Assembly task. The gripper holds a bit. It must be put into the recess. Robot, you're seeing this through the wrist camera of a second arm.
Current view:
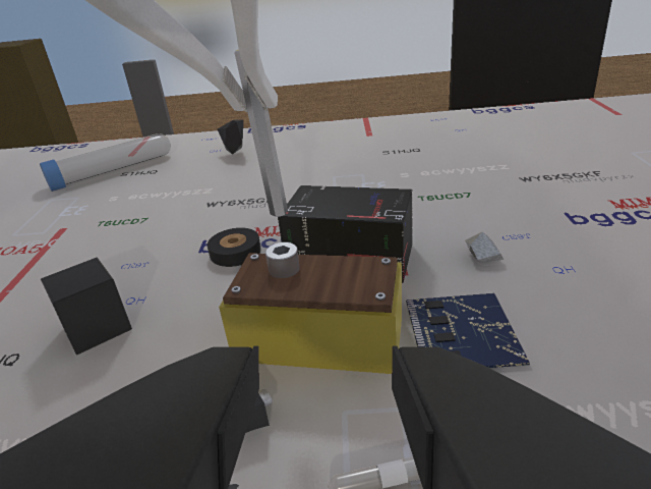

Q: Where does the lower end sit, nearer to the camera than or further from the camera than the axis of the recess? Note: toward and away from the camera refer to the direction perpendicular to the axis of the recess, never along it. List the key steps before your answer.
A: Lower end at (279, 213), recess at (281, 250)
Gap along the axis ≈ 23.0 mm
Pushed straight in, it lands at (285, 253)
Its miss has a component of 3.4 px nearer to the camera
Scale that way ≈ 1.0 px/mm
Offset = 3.4 / 1.0 = 3.4 mm
Answer: Nearer
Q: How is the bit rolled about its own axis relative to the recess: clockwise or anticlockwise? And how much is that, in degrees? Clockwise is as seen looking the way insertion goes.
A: 5° clockwise
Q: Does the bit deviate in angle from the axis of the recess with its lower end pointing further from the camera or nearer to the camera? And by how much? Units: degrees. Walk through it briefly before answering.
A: If it were straight, the bit would be seen about 63° from end-on
It's seen about 64° from end-on
Its rear end leans 64 - 63 = 1° further from the camera, so its lower end points nearer to the camera
Answer: 1° nearer
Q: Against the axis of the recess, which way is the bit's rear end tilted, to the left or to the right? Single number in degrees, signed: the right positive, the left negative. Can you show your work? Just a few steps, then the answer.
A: Lower end at (279, 213)
50 mm back along its center line: (258, 112)
If it were straight, that would be at (263, 111)
The difference has a component of 5.8 px to the left
At about 2.29 px/mm, that's 5.8 / 2.29 = 2.5 mm
Its rear end leans asin(2.5 / 50) = 3° that way, so its lower end points to the right
Answer: -3
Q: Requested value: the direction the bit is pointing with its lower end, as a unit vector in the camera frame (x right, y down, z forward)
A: [0.14, 0.85, 0.50]
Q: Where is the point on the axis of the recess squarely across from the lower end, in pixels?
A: (275, 210)
